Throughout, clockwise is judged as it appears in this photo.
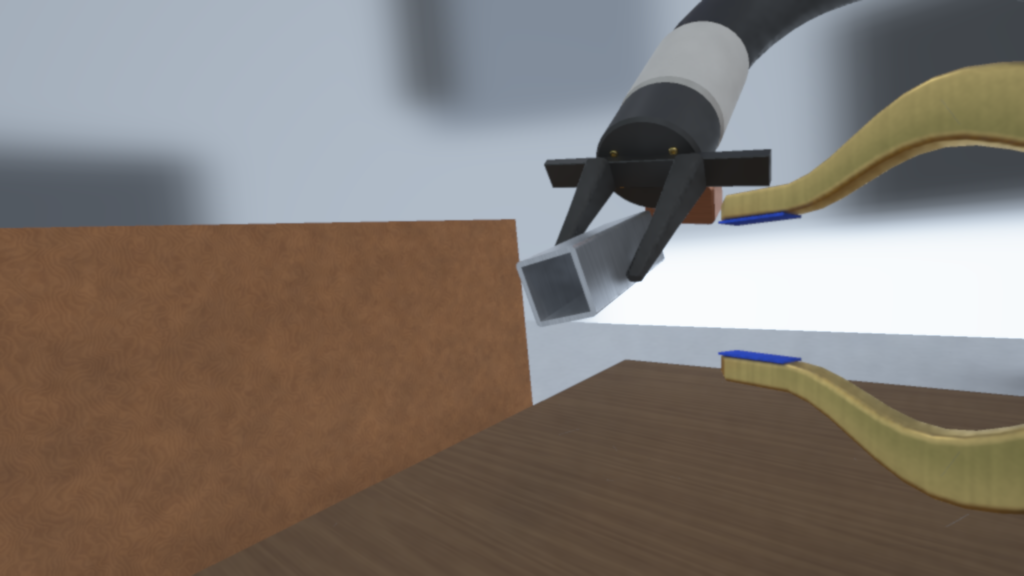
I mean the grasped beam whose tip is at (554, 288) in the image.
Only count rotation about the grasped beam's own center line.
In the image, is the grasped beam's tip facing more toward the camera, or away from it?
toward
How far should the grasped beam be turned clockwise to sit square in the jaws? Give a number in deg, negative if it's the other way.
19
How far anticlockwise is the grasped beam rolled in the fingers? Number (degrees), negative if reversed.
19
